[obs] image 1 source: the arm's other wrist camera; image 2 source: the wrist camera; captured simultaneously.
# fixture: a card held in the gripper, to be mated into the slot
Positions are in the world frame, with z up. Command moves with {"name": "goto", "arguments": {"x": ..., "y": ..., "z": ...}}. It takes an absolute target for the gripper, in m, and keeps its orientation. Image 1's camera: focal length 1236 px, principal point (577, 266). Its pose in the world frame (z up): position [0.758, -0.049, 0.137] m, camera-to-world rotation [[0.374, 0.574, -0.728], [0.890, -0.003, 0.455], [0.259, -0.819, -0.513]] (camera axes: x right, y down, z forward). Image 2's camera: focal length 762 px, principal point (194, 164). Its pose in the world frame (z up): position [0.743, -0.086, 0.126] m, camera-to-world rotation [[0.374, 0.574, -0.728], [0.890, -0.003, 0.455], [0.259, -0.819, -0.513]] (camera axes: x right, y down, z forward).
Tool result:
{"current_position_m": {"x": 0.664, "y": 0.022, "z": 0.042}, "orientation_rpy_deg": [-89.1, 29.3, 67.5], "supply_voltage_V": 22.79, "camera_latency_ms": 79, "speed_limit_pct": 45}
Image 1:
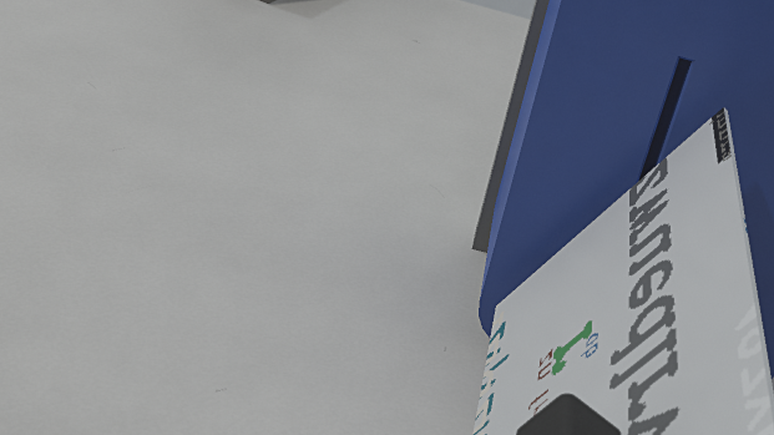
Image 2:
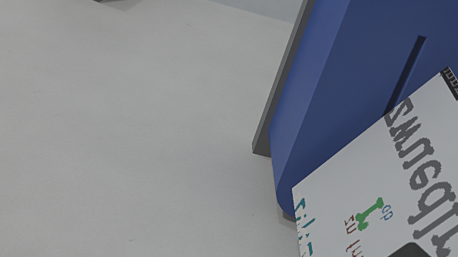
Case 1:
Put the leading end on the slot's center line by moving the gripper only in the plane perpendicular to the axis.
{"name": "goto", "arguments": {"x": 0.666, "y": 0.027, "z": 0.042}}

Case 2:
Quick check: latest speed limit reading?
45%
